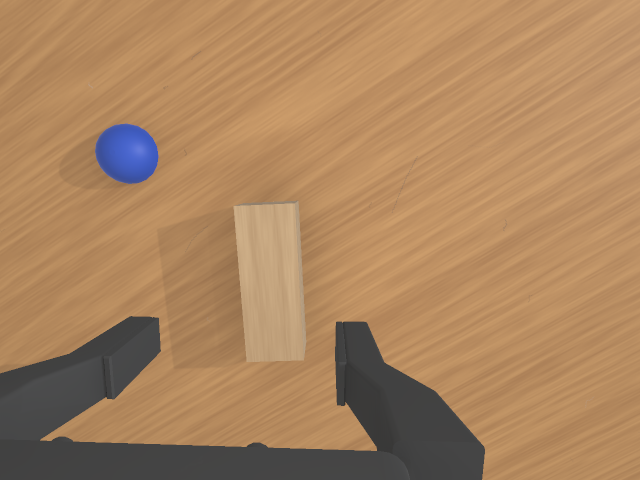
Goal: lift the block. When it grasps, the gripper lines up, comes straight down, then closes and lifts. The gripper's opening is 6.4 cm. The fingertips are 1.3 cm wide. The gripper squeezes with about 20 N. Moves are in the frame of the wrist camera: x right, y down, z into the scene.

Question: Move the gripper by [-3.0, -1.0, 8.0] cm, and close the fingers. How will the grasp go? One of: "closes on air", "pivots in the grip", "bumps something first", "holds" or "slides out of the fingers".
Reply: bumps something first

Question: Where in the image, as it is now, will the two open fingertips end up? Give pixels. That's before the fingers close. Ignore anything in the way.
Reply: [168, 282] and [277, 284]
